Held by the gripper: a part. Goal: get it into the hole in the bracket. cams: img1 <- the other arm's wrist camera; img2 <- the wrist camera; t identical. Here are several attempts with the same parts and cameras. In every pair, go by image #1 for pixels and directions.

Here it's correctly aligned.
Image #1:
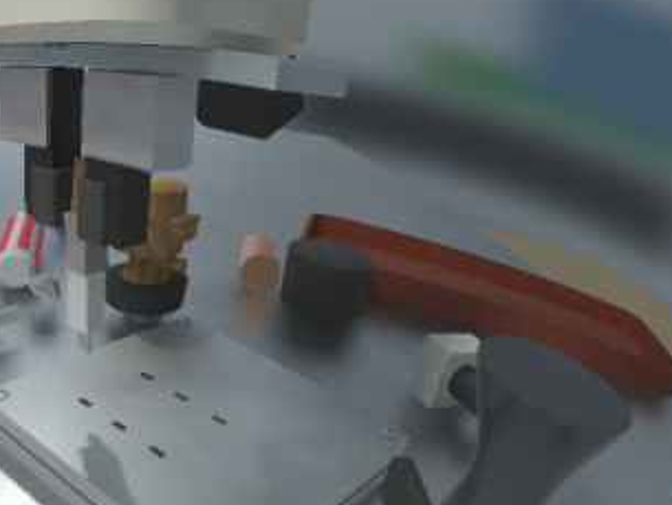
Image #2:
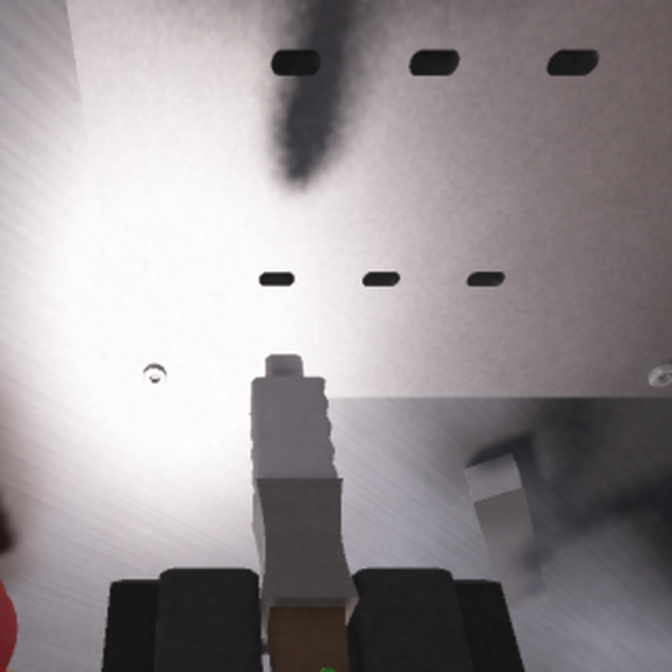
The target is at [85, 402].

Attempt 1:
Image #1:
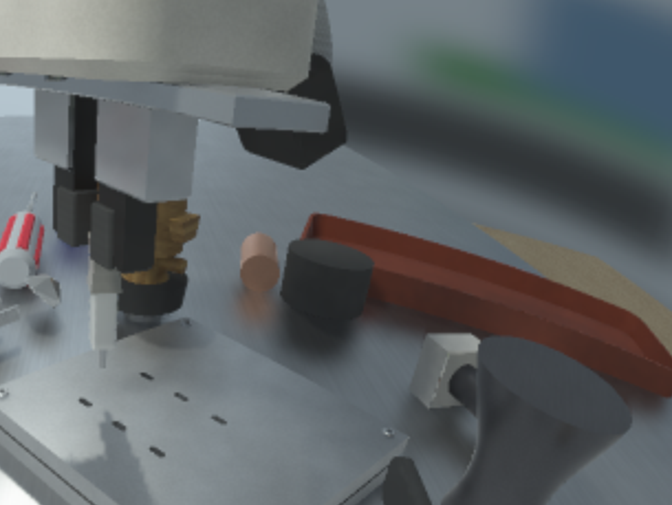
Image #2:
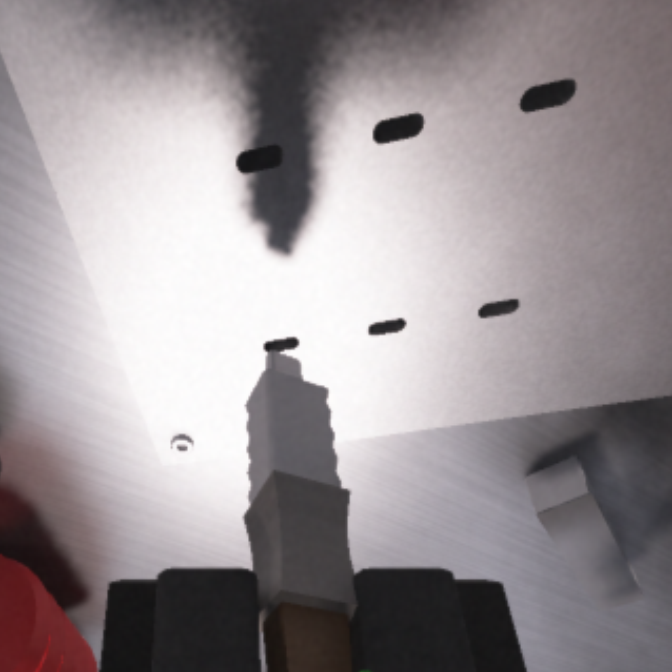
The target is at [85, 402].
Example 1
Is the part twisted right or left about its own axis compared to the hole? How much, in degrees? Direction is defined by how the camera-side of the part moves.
31° left
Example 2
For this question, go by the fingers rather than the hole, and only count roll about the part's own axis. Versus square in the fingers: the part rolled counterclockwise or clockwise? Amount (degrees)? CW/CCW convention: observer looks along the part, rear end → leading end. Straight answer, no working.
20° clockwise
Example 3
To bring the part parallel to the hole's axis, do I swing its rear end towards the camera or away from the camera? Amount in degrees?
0°
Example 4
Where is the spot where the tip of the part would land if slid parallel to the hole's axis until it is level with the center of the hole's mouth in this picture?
[101, 396]

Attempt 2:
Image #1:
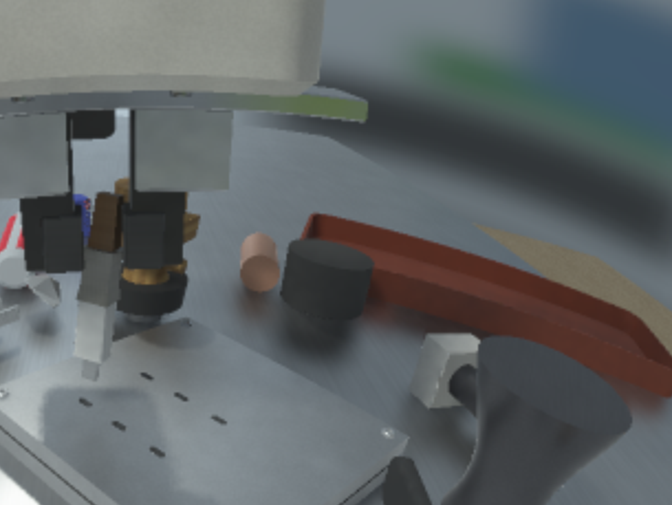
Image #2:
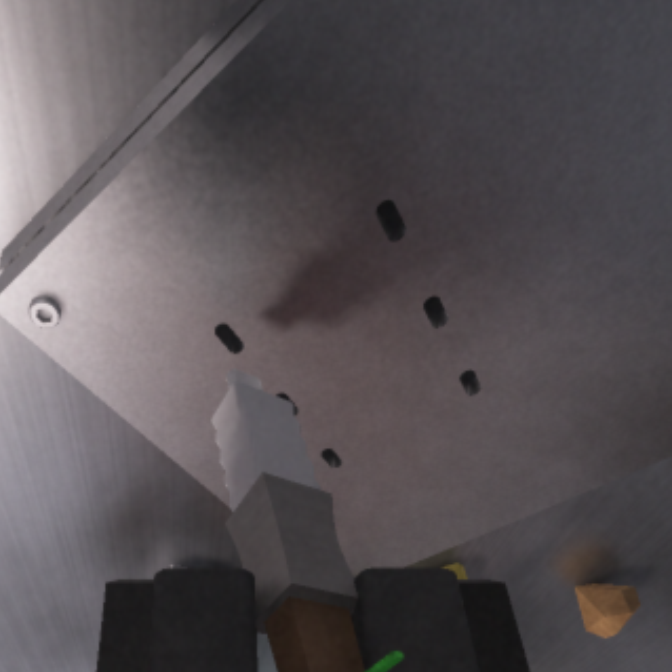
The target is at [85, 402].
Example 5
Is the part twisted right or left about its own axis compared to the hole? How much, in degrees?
24° right
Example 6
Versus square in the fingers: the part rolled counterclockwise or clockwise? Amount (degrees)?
28° clockwise
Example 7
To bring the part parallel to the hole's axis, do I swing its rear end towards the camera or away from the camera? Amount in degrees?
3° towards
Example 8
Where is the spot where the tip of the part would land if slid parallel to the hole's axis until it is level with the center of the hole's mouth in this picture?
[89, 402]

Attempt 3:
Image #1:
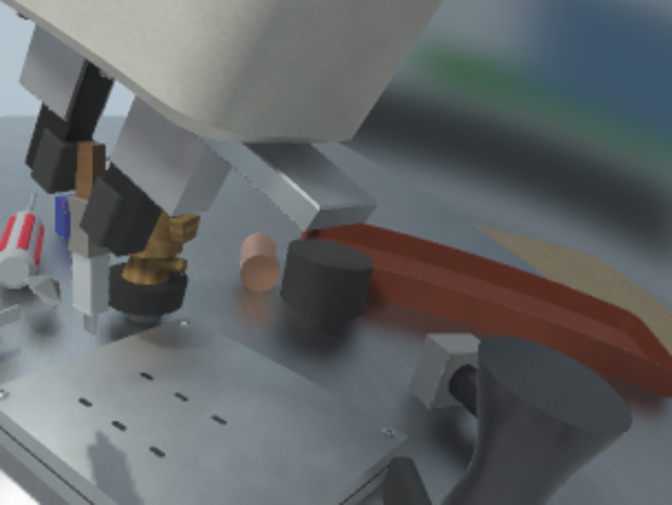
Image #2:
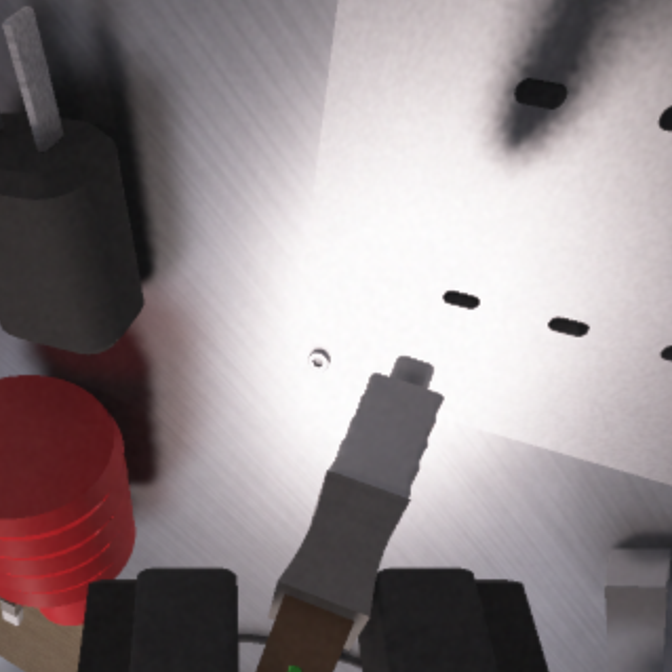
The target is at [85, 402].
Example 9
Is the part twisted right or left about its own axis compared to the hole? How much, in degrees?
3° left
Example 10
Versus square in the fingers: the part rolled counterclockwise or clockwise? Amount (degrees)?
2° clockwise
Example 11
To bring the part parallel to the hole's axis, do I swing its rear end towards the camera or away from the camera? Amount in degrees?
1° away
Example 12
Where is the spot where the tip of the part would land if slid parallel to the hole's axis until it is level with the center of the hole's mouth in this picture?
[90, 394]

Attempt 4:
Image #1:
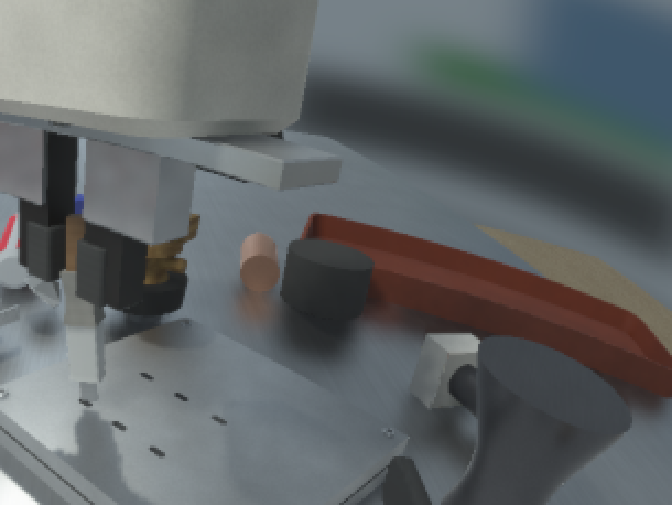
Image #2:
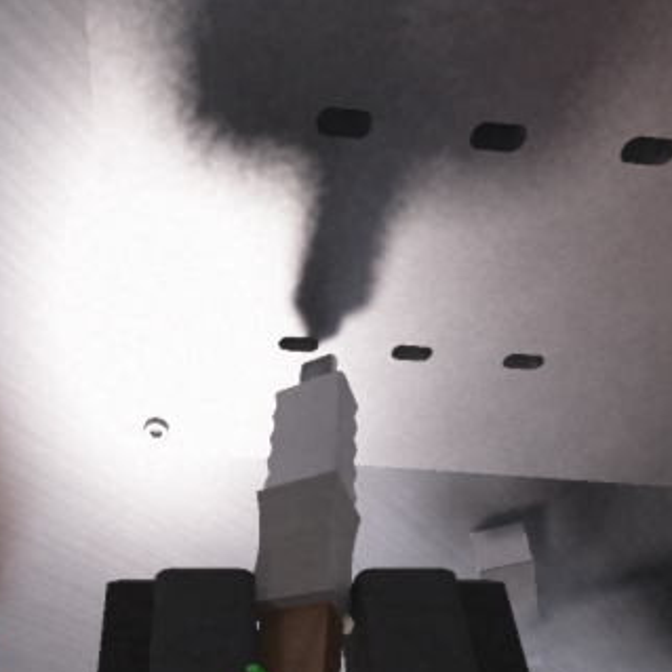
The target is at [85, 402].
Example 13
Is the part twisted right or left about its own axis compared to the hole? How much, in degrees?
32° right
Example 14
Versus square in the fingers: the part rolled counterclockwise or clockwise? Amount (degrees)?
29° counterclockwise
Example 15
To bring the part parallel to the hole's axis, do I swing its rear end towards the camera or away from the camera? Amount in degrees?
4° towards
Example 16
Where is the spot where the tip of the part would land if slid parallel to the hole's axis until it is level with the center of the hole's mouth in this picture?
[89, 407]

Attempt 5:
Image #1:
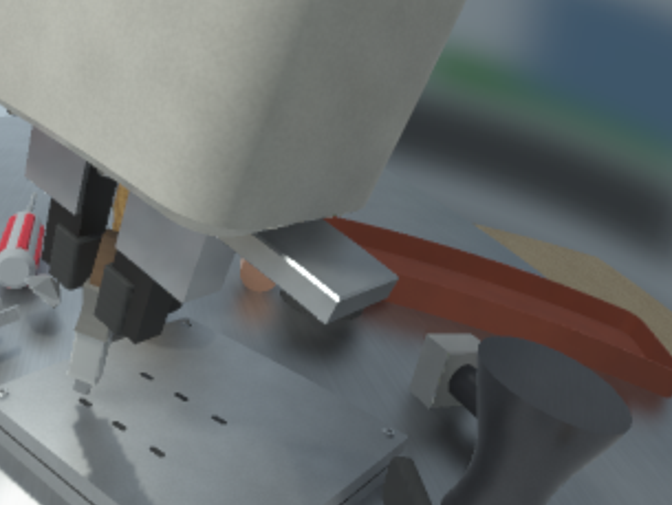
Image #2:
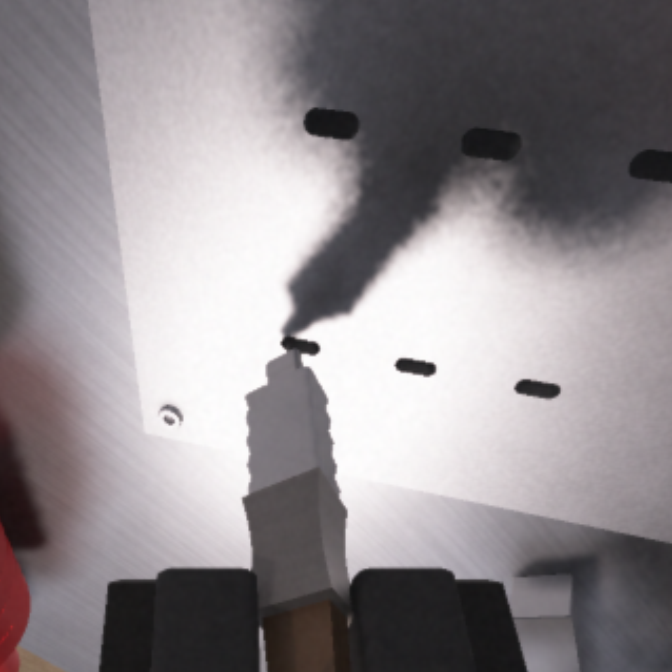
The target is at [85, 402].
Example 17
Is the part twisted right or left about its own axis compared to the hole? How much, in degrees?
31° right
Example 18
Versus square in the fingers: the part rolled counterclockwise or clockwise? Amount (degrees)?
31° counterclockwise
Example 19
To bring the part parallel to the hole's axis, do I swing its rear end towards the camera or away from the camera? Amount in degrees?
13° away
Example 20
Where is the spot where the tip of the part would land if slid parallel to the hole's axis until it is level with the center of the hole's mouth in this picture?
[81, 400]
